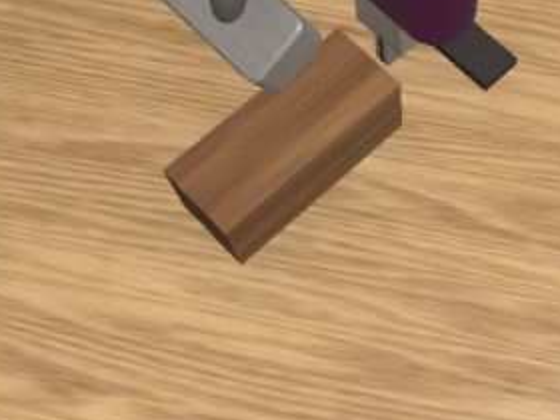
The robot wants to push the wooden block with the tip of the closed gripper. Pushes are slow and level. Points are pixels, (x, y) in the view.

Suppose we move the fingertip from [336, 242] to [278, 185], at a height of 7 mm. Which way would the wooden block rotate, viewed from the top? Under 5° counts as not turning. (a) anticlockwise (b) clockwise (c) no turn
b
